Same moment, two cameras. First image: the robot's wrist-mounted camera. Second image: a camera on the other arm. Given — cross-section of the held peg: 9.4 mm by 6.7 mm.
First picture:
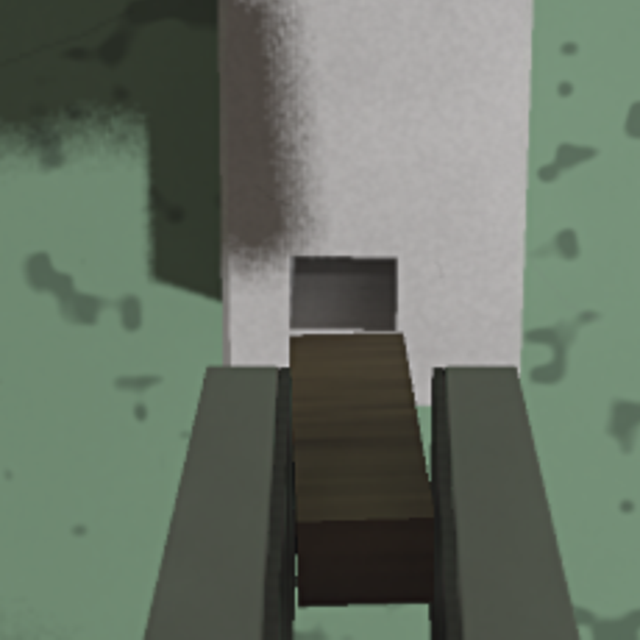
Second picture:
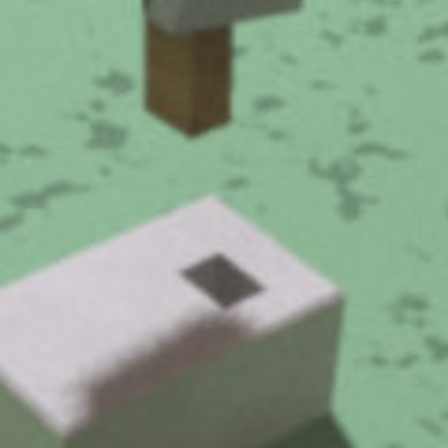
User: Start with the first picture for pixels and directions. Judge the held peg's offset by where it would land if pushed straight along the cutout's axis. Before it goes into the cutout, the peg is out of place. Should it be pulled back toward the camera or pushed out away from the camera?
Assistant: Pushed out
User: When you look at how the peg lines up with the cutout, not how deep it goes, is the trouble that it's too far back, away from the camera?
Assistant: No
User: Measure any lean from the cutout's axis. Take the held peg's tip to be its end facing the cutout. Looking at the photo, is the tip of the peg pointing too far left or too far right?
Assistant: It's pointing too far left.
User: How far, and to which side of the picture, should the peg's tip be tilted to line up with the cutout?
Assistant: 3° to the right
